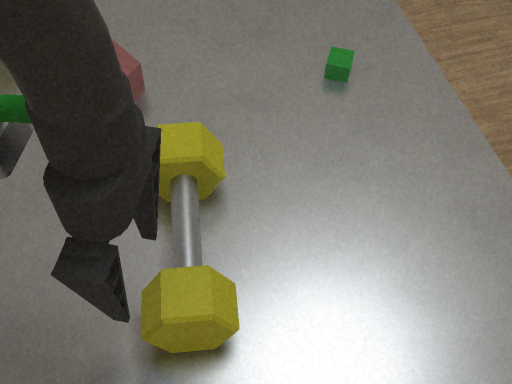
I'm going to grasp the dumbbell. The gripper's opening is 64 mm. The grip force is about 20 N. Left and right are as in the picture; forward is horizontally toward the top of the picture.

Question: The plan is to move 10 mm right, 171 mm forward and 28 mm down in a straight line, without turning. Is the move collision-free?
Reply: No
